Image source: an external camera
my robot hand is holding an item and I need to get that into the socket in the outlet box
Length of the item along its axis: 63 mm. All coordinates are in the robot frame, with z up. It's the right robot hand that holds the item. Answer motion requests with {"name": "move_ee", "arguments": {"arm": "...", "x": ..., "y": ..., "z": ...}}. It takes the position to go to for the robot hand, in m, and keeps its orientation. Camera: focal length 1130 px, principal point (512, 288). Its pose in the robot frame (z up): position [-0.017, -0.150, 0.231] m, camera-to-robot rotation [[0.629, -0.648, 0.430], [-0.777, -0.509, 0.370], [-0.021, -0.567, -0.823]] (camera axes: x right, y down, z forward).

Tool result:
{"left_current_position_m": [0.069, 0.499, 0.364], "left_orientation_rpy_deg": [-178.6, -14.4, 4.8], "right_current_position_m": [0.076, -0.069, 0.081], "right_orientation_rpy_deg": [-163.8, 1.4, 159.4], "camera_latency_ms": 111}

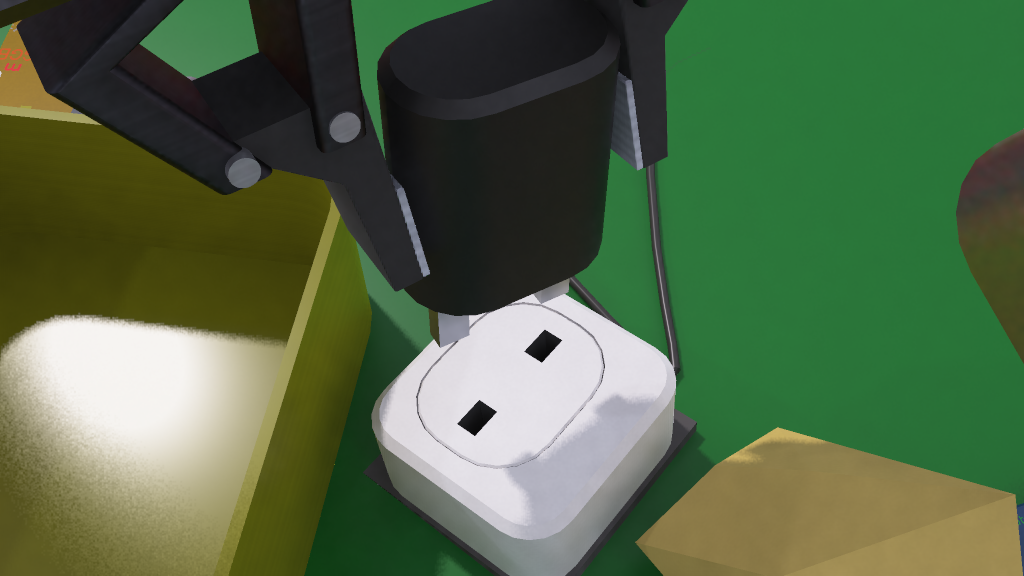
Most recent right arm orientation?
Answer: [-163.8, 1.4, 159.4]

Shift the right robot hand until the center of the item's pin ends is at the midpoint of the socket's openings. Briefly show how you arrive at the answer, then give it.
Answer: Now at [0.076, -0.069, 0.081]
Move by [0.000, -0.002, -0.024]
x: 0.076 + 0.000 = 0.076
y: -0.069 - 0.002 = -0.071
z: 0.081 - 0.024 = 0.057
Answer: {"name": "move_ee", "arguments": {"arm": "right", "x": 0.076, "y": -0.071, "z": 0.057}}

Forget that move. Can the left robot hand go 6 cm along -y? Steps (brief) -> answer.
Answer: Now at [0.069, 0.499, 0.364]
Move by [0.000, -0.060, 0.000]
x: 0.069 + 0.000 = 0.069
y: 0.499 - 0.060 = 0.439
z: 0.364 + 0.000 = 0.364
Answer: {"name": "move_ee", "arguments": {"arm": "left", "x": 0.069, "y": 0.439, "z": 0.364}}
